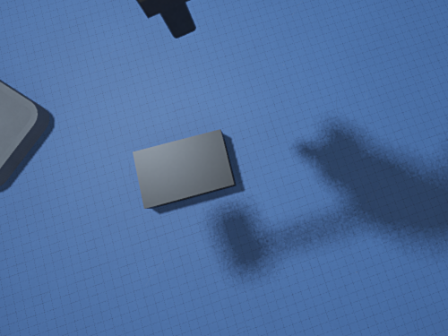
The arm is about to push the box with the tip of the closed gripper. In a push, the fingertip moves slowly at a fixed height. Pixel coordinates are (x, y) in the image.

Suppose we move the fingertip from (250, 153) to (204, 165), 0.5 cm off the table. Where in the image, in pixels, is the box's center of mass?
(185, 169)

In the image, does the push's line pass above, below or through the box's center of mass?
Through it

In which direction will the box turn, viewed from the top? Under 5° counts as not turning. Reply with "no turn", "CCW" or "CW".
no turn
